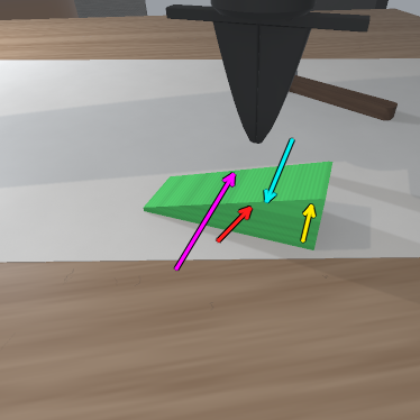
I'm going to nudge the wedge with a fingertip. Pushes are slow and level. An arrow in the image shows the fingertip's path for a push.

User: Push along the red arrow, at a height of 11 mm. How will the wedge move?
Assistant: It slides along with almost no turn.
